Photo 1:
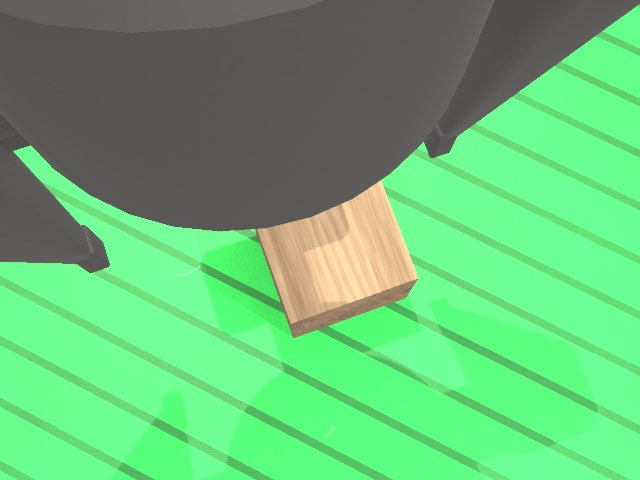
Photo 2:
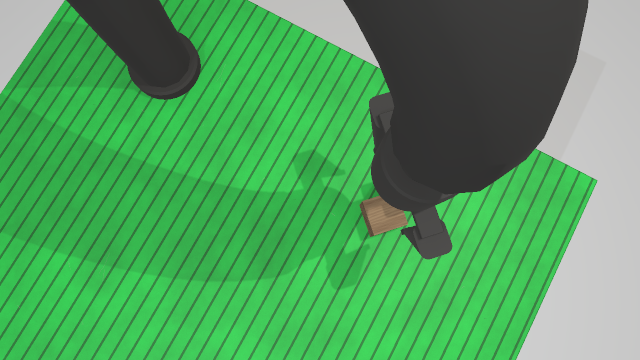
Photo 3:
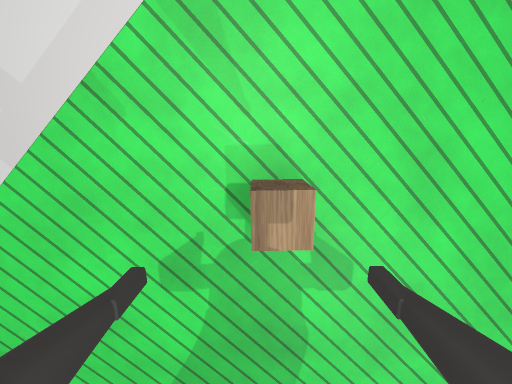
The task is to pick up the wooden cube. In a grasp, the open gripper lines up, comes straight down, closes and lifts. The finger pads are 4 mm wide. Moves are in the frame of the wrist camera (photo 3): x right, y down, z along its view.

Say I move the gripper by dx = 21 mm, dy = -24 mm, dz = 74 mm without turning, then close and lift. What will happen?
It's held firmly, and lifts cleanly.

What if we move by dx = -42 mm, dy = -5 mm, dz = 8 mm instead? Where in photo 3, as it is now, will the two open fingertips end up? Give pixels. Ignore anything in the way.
(57, 254) and (256, 253)

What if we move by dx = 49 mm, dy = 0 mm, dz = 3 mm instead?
(276, 271) and (489, 270)

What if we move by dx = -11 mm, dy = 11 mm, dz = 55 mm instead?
(173, 259) and (304, 258)

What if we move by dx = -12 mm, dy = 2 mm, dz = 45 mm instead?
(166, 248) and (307, 247)

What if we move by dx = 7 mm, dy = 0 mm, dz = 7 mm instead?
(173, 268) and (375, 267)

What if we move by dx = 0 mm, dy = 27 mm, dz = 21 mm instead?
(169, 314) and (344, 313)

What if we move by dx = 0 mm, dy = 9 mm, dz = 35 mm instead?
(180, 266) and (333, 265)
